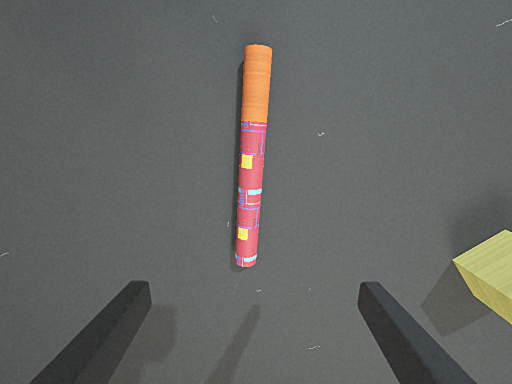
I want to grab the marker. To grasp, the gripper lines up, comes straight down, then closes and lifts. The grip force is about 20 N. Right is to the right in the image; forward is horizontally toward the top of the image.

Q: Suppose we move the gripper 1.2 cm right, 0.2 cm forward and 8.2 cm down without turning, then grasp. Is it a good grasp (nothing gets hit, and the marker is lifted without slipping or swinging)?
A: Yes
